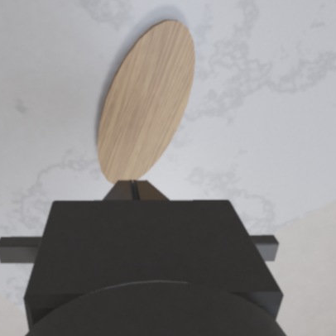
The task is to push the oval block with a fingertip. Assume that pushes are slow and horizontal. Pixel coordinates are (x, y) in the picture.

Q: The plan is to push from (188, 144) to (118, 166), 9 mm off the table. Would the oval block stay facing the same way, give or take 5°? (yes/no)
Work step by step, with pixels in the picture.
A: In the picture, it goes mostly left.
The center of mass is at (143, 109).
The push's line passes below the center of mass.
Pushing left, below the center of mass, turns it clockwise.
Answer: no
